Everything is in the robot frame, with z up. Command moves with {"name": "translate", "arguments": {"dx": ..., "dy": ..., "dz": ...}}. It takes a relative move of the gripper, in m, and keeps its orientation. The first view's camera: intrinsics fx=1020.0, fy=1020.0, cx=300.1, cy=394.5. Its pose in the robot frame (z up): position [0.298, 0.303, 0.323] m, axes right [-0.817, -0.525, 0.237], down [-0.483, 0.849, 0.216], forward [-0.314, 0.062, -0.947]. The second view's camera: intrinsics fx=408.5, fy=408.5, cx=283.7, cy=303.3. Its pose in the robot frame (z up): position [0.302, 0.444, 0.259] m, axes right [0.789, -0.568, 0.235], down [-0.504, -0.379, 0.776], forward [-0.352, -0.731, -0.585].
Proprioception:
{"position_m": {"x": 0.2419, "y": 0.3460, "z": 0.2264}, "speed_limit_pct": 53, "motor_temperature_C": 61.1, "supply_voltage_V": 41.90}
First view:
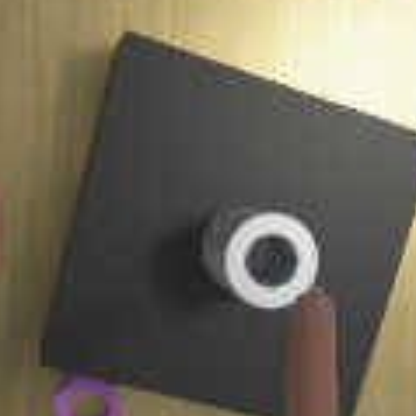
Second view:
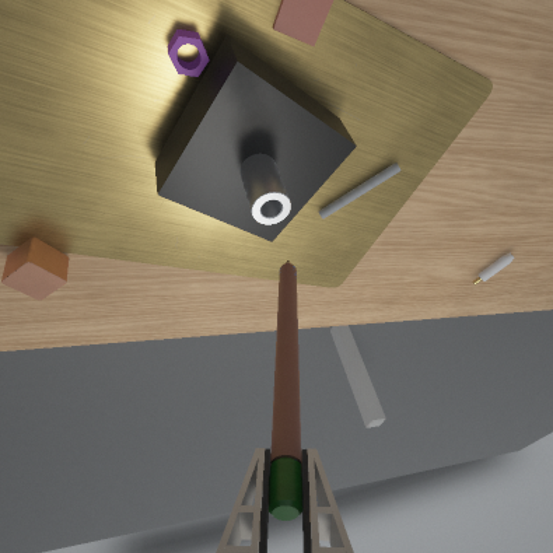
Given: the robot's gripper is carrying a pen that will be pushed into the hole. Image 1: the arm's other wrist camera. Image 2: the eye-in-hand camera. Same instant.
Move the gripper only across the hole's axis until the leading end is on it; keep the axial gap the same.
{"name": "translate", "arguments": {"dx": 0.0000, "dy": -0.0012, "dz": 0.0000}}
